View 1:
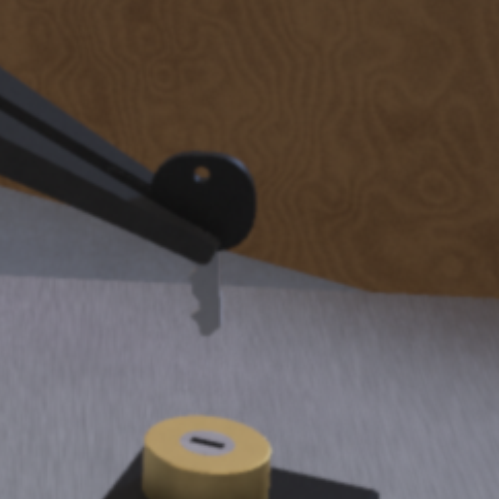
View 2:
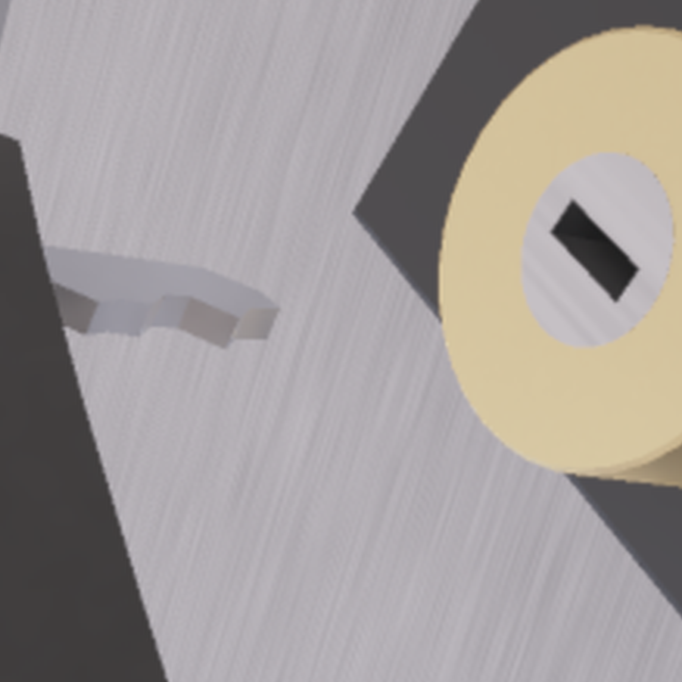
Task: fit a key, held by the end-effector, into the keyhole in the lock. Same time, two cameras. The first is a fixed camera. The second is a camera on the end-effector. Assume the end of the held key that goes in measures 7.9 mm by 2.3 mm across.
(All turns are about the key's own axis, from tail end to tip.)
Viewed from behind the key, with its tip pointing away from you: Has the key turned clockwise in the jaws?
no
